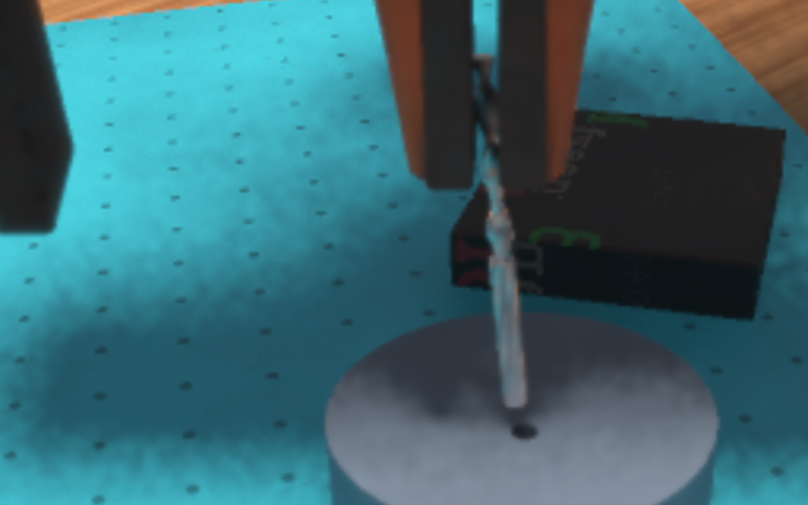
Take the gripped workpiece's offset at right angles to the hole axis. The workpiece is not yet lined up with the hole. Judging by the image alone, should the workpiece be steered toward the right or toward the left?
Toward the right
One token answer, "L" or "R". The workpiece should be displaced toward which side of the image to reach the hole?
R
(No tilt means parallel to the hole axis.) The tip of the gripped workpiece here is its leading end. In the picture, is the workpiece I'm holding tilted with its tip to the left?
No
